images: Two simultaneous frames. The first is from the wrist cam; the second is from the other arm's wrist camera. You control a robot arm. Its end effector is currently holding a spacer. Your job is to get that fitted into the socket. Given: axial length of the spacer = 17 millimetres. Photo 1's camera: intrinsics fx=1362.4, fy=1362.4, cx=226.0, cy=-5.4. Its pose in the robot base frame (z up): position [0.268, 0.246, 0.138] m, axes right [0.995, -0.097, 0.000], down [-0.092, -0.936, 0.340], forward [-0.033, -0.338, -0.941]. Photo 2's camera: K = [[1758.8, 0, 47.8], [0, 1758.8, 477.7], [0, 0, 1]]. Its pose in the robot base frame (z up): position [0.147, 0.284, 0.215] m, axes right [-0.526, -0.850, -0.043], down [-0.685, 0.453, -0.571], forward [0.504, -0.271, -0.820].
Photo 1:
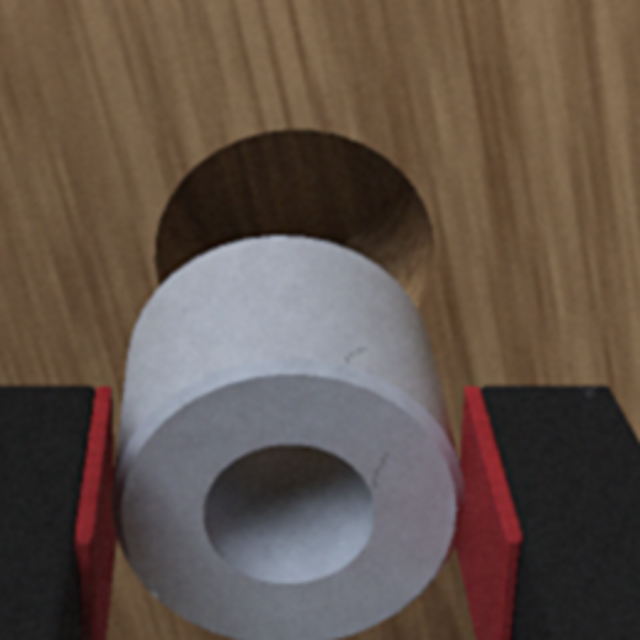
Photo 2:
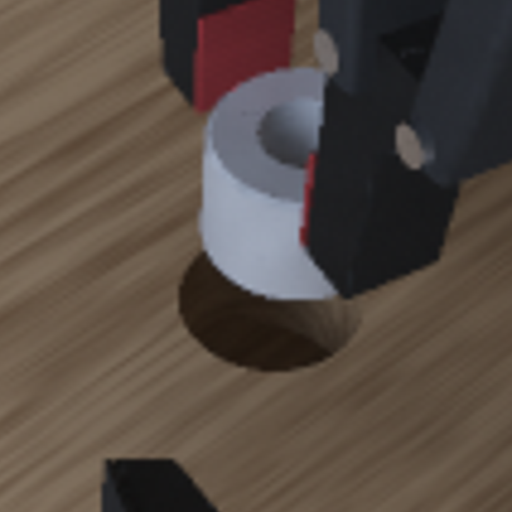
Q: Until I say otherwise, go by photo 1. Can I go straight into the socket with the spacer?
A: Not yet. Shift the spacer 2 mm to the right and 1 mm toward the viewer. Then slide it straight in.
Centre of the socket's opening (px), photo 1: (294, 256)
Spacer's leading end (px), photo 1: (279, 370)
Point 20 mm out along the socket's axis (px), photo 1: (306, 392)
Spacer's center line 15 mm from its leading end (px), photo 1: (287, 499)
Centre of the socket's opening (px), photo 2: (270, 298)
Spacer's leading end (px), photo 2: (296, 227)
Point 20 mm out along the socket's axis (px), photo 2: (280, 195)
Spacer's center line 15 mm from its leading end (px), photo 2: (305, 143)
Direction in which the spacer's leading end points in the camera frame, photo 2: [0.04, 0.57, 0.82]
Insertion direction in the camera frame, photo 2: [0.04, 0.57, 0.82]
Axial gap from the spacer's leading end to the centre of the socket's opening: 15 mm
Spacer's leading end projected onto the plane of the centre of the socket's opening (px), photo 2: (288, 303)
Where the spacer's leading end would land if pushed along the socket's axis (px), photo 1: (273, 271)
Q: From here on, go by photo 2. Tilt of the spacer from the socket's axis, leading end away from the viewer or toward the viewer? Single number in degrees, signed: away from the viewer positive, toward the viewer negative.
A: 0
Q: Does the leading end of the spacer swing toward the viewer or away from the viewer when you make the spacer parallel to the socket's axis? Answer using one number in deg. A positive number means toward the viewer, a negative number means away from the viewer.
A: 0
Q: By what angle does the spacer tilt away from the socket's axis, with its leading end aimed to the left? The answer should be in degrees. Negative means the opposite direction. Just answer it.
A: 0
